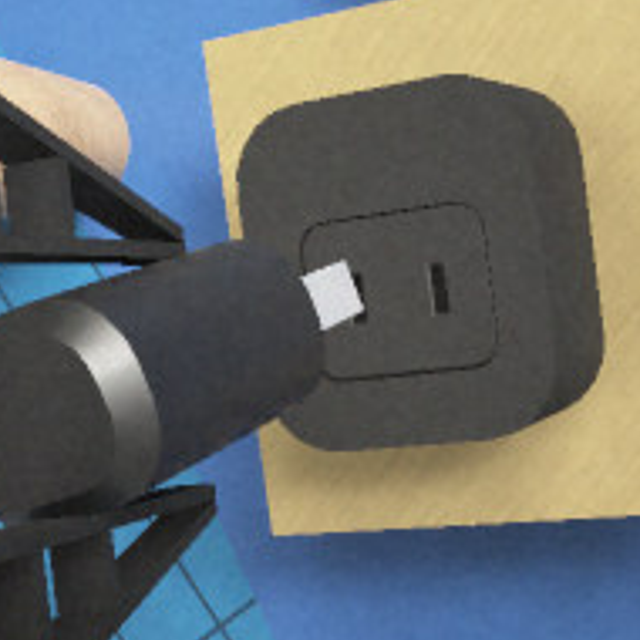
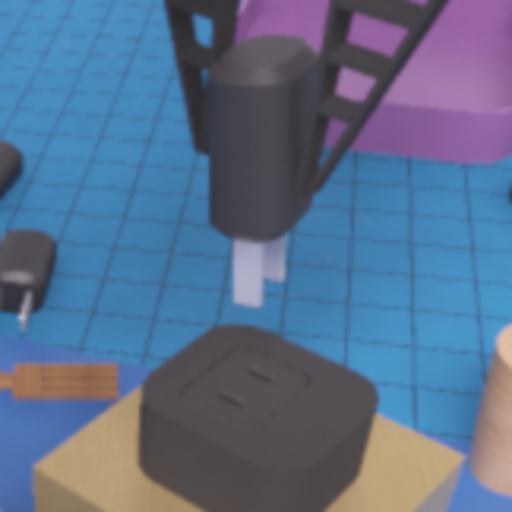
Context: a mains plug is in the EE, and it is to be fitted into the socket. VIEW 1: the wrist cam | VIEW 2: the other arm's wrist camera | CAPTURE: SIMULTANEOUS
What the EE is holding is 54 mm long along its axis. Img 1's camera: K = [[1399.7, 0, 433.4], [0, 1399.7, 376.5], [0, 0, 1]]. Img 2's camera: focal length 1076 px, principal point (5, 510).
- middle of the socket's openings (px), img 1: (396, 294)
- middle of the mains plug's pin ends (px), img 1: (306, 302)
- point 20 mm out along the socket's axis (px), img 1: (331, 304)
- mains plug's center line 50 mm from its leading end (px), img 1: (48, 415)
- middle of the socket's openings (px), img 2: (245, 386)
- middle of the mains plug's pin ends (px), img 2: (258, 291)
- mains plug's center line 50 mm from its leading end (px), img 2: (263, 69)
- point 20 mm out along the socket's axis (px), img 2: (255, 320)
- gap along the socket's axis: 29.1 mm
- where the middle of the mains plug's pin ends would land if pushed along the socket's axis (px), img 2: (244, 390)
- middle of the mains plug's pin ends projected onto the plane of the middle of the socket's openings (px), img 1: (404, 288)

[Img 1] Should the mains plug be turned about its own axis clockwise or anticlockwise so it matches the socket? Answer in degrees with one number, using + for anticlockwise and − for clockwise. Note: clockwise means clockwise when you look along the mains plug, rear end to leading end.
-11

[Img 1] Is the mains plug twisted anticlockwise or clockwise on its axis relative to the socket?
anticlockwise

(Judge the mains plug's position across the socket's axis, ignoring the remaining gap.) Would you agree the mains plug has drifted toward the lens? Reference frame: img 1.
Yes

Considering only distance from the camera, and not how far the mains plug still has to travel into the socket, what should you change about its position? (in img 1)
Move it farther from the camera

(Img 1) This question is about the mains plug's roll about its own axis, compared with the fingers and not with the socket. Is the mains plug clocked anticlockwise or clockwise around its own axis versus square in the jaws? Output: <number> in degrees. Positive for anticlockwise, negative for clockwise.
+11

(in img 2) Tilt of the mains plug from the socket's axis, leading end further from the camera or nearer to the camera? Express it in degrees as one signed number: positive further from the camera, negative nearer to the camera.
-4

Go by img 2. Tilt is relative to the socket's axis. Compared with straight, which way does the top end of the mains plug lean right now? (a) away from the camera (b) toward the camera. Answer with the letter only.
a
